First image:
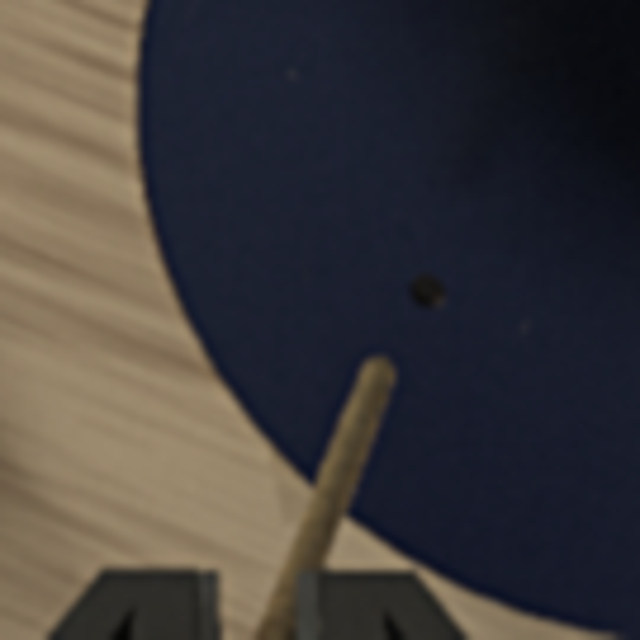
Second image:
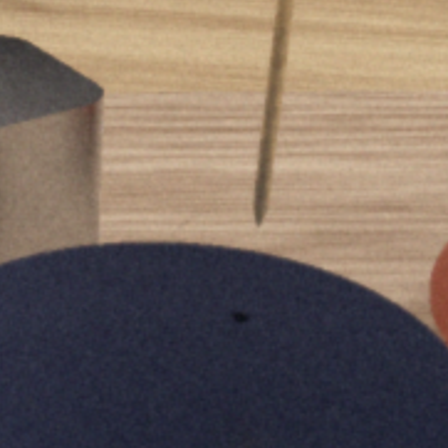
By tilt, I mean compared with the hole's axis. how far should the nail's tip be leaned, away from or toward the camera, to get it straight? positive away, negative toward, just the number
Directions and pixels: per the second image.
-10°
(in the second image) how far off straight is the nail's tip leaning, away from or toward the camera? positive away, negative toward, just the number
+10°
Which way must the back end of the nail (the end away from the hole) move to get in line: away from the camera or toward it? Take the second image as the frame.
Away from the camera
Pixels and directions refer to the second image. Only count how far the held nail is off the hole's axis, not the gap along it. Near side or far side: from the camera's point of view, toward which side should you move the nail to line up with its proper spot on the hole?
Far side
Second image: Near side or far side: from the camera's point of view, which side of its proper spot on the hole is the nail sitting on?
Near side
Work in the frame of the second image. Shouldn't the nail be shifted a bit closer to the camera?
No
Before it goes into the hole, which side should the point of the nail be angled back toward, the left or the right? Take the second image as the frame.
It should be angled back toward the right.
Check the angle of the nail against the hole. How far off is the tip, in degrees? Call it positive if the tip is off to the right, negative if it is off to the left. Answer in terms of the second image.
-2°
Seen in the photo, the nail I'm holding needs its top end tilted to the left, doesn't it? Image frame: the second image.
Yes
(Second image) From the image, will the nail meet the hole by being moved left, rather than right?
Yes
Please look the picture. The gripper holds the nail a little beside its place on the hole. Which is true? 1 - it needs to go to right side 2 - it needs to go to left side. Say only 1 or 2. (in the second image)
2
